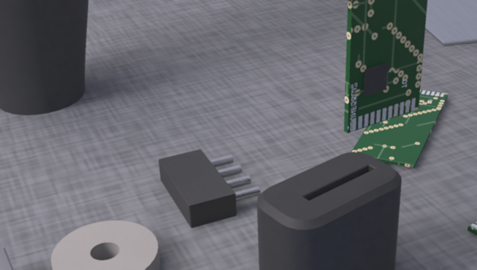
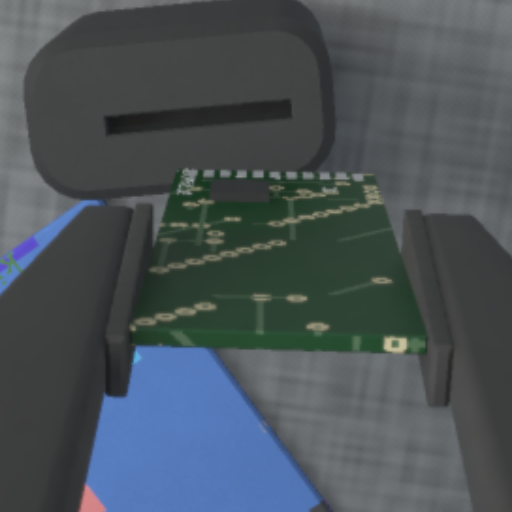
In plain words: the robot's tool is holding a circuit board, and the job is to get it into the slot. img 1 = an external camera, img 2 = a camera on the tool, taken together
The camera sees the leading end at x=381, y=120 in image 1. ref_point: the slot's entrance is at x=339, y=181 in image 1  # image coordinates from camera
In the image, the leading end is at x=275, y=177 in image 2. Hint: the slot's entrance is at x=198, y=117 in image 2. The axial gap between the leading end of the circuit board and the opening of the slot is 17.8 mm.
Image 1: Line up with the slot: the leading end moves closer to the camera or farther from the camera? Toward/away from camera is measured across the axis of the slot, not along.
Closer
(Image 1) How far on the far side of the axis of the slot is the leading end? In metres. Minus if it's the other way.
0.0034
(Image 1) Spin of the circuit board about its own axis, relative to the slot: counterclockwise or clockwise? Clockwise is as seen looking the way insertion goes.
Clockwise
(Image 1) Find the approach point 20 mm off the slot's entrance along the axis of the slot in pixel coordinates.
x=341, y=117
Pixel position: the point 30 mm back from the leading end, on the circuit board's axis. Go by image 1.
x=388, y=12
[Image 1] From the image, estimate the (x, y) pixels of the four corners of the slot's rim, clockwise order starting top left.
x=302, y=196, x=368, y=164, x=375, y=168, x=309, y=200
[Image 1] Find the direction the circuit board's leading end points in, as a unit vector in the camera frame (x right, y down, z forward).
[0.04, 0.88, 0.48]
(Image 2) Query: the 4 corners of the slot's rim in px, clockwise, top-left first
x=105, y=117, x=290, y=100, x=292, y=118, x=107, y=135
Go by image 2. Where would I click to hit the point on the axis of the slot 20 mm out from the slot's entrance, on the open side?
x=190, y=146
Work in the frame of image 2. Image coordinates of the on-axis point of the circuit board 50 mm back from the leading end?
x=277, y=295
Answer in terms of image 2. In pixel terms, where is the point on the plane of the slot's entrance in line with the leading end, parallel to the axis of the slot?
x=274, y=149
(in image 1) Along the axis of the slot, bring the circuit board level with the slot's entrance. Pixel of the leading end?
x=378, y=177
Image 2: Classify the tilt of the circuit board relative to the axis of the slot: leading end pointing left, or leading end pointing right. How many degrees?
0°
